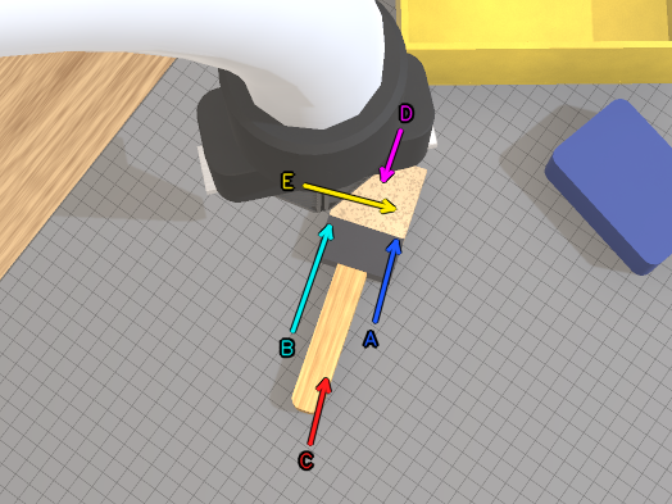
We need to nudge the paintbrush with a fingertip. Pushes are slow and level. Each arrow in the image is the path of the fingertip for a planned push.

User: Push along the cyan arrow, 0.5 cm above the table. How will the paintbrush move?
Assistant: It slides, and turns clockwise by about 15° (seen from above).
